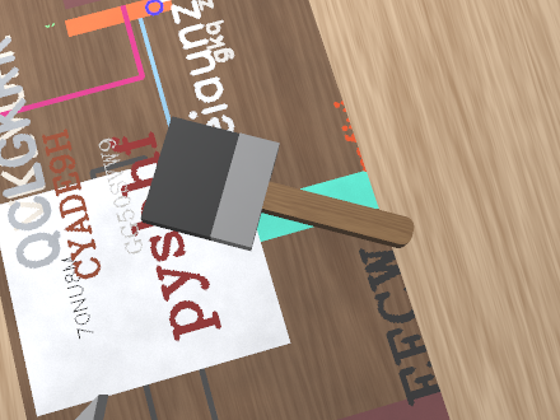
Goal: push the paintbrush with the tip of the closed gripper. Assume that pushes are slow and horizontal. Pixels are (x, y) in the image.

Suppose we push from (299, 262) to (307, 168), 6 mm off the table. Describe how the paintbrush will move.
It slides, and turns counterclockwise by about 30° (seen from above).
